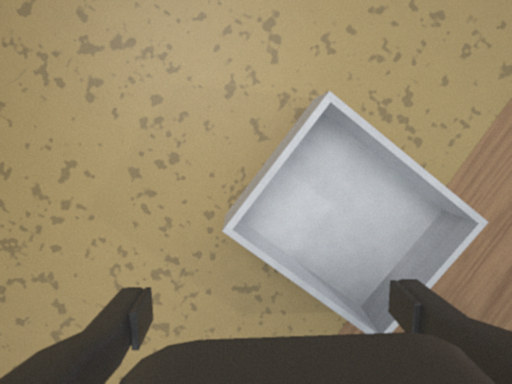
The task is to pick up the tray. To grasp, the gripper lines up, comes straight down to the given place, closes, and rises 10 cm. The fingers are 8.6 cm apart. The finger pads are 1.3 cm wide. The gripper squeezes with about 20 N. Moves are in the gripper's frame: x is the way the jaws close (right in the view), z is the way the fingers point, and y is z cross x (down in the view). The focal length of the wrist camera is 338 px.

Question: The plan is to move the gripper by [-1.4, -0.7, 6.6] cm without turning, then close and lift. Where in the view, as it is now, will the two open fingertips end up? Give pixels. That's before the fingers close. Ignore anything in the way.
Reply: [157, 232] and [313, 228]

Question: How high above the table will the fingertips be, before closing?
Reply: 4.5 cm

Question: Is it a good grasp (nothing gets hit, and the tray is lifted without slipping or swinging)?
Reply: No

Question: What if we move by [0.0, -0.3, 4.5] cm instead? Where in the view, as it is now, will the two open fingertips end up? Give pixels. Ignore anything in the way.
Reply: [176, 251] and [349, 247]

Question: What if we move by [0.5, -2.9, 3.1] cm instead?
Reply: [178, 205] and [372, 201]

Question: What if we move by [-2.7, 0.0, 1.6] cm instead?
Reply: [95, 285] and [308, 279]

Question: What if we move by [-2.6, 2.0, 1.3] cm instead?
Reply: [98, 335] and [309, 328]
